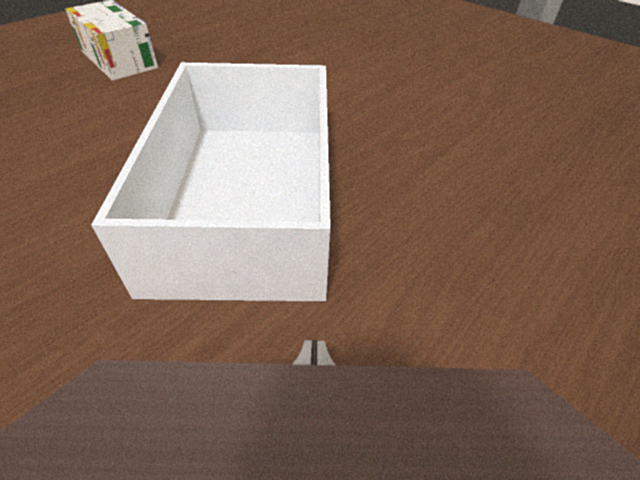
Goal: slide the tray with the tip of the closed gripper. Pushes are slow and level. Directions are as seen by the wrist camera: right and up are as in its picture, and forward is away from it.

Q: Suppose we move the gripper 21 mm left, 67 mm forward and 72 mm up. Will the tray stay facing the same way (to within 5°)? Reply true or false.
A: false
